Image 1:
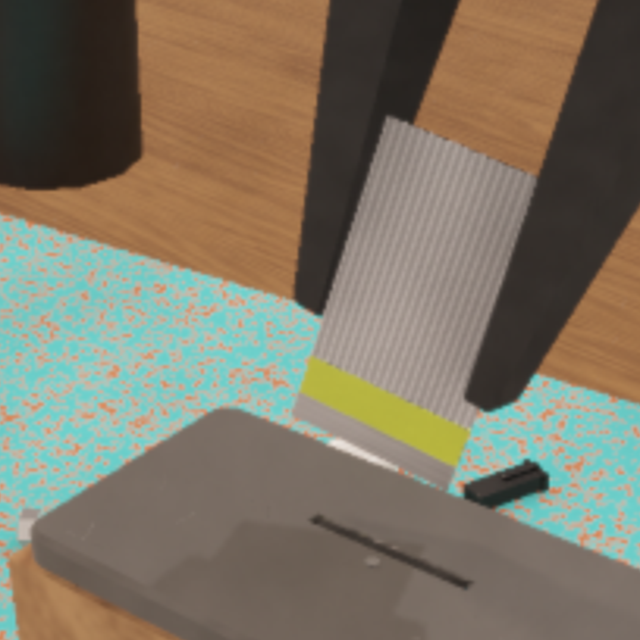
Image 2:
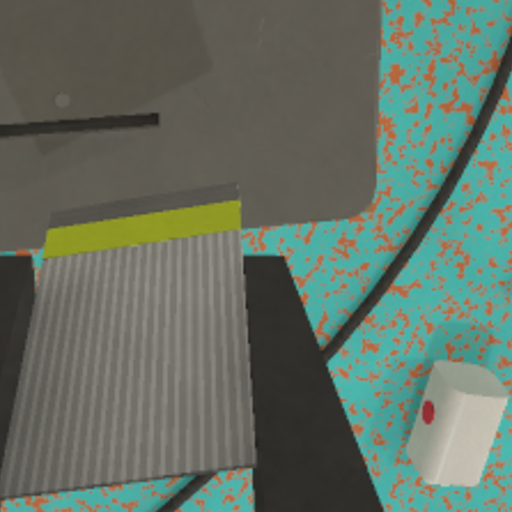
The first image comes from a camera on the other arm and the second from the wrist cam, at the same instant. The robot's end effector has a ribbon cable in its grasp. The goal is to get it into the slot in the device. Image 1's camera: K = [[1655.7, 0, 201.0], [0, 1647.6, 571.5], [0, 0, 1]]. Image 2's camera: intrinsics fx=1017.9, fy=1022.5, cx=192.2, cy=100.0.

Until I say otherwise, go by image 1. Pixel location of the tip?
[368, 451]
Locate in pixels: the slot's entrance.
[389, 550]
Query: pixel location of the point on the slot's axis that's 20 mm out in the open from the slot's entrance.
[393, 429]
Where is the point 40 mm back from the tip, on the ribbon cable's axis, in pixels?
[460, 194]
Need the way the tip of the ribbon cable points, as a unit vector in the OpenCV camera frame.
[-0.25, 0.81, 0.52]
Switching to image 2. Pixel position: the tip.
[144, 199]
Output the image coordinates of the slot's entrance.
[64, 126]
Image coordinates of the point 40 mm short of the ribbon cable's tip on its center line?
[128, 433]
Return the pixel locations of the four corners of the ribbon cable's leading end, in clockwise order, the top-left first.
[53, 211], [235, 182], [237, 187], [54, 216]
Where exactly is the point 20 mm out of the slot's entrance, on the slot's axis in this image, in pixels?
[73, 179]
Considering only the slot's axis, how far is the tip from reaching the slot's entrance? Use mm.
9 mm
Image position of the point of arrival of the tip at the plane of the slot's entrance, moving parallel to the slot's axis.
[136, 176]
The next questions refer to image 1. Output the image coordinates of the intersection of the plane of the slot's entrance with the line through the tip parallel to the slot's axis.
[367, 501]
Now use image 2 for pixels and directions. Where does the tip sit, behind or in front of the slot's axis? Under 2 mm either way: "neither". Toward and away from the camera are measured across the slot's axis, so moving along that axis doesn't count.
Behind
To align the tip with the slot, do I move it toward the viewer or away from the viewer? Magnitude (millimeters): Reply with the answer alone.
Toward, 10 mm
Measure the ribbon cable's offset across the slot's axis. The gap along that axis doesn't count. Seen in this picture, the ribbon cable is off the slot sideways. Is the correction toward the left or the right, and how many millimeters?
Toward the left, 8 mm
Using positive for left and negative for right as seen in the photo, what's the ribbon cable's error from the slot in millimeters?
-8 mm
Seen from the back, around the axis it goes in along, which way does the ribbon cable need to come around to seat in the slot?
Clockwise
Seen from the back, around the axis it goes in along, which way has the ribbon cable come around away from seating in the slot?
Counterclockwise
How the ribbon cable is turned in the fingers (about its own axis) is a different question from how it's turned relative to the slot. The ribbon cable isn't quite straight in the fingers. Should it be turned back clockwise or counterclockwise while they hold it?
It should be turned back clockwise, 11 degrees.
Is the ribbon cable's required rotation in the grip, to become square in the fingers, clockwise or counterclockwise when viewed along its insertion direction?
Clockwise
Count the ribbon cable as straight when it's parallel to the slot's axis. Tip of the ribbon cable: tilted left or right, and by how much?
Right by 13°
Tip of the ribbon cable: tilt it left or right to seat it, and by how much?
Left by 13°
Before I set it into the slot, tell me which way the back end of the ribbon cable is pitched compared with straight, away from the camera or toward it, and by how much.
Away from the camera by 11°
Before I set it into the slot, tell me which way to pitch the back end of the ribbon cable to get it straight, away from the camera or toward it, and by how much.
Toward the camera by 11°
